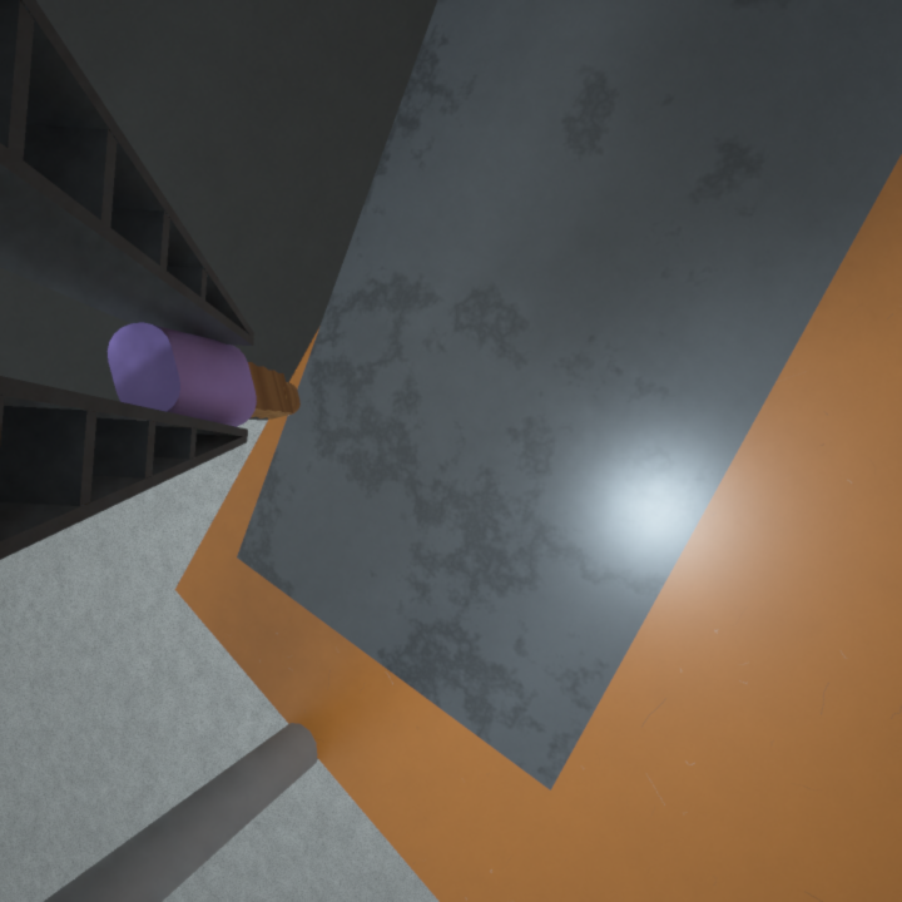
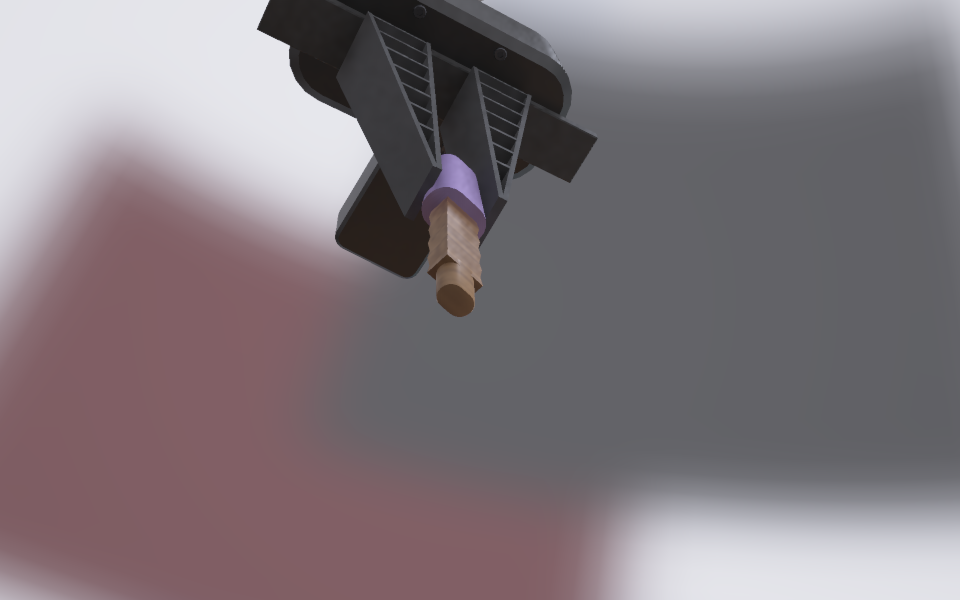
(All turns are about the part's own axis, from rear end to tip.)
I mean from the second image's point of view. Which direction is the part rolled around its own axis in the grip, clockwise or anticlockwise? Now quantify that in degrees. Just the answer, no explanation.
17° clockwise
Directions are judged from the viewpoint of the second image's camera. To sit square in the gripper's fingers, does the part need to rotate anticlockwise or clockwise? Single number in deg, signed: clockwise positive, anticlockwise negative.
-17
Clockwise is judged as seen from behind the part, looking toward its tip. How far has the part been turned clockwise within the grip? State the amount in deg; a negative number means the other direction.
-17
